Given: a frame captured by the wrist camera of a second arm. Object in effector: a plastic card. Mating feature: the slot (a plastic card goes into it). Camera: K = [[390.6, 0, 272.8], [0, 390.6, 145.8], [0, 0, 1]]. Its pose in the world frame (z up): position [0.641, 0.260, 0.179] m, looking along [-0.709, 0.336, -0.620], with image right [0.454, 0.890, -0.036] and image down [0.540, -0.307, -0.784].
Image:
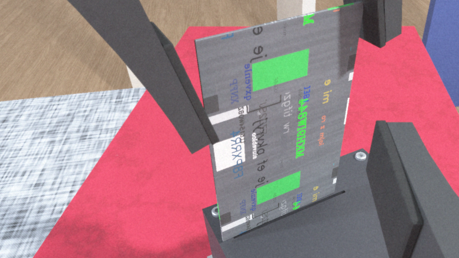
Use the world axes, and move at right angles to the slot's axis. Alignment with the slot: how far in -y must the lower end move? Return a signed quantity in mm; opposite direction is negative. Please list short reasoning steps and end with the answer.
Move right ≈ 4.5 mm, along [0.46, 0.89, 0.00]
Move away from the camera ≈ 2.2 mm, along [-0.89, 0.46, 0.00]
y: 4.5 × 0.89 + 2.2 × 0.46 = 5.0 mm
Final answer: -5.0
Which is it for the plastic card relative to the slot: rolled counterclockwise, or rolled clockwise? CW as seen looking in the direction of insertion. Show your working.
Across its lower end, its midline runs from [226, 239] to [331, 192]
Matched to the slot, that would run from [225, 237] to [332, 194]
So it's rolled about 2° counterclockwise
Final answer: Counterclockwise
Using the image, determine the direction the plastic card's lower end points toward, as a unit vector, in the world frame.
[-0.07, -0.01, -1.00]
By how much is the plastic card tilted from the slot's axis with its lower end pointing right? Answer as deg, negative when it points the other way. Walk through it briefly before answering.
Lower end at [281, 214]
50 mm back along its center line: [284, 121]
If it were straight, that would be at [278, 116]
The difference has a component of 5.8 px right
At about 2.93 px/mm, that's 5.8 / 2.93 = 2.0 mm
Its tail end leans asin(2.0 / 50) = 2° that way, so its lower end points left
Final answer: -2
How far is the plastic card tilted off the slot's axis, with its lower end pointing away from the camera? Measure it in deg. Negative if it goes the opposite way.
3
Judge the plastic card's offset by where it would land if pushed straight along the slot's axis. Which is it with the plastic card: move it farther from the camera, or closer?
Move it farther from the camera, 2.2 mm.
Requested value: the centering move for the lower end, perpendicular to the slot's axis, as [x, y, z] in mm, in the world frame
[0.2, 5.0, 0.0]
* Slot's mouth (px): [292, 213]
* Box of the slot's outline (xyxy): [234, 190, 344, 238]
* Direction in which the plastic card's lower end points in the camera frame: [0.00, 0.75, 0.66]
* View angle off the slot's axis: 42°
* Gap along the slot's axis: 1.4 mm
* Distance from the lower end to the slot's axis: 5.0 mm
